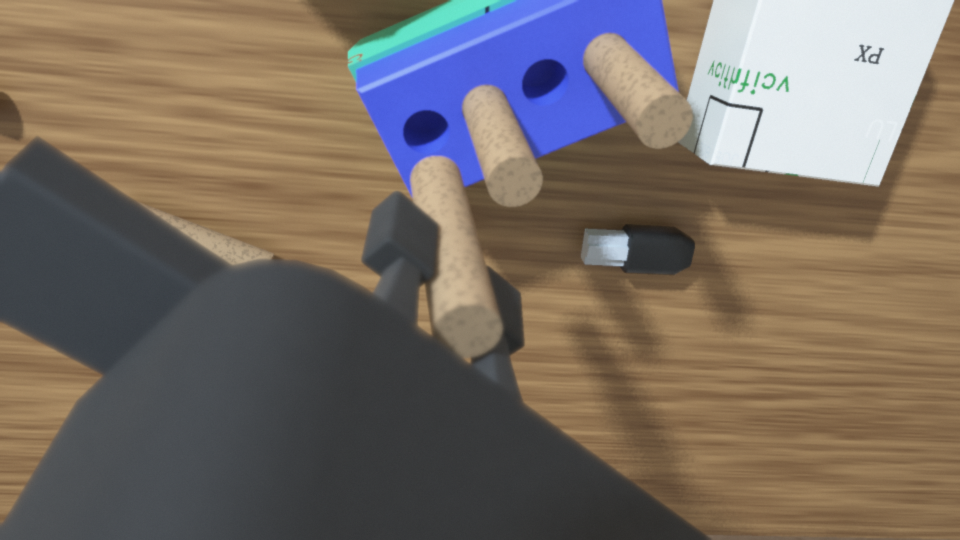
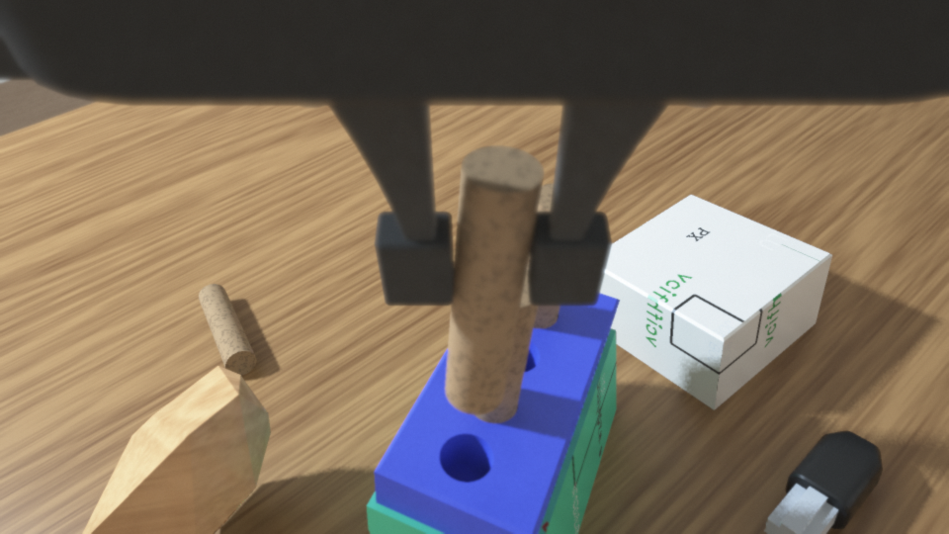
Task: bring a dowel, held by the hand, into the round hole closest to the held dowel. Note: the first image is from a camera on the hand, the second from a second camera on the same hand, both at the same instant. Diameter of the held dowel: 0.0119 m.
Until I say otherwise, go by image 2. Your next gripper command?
It's lined up and straight, so slide it straight in.
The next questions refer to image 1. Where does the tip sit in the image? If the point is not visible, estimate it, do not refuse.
x=435, y=178
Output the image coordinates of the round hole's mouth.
x=426, y=132
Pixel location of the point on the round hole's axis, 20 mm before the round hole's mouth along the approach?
x=433, y=168
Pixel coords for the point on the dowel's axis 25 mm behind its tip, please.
x=448, y=239
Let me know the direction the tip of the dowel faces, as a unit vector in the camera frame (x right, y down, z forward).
[-0.15, -0.59, 0.79]
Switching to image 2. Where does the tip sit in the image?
x=474, y=389
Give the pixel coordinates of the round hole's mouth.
x=466, y=457
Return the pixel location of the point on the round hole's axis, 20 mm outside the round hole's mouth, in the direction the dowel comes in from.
x=472, y=405
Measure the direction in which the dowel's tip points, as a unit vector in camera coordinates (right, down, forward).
[-0.08, 0.73, 0.68]
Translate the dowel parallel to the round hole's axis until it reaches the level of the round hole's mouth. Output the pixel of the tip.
x=466, y=457
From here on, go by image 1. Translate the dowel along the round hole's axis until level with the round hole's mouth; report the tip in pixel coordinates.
x=426, y=131
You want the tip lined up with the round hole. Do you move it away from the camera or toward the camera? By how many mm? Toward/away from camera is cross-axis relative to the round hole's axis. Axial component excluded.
0 mm
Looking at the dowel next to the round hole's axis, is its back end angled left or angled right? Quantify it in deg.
0 degrees
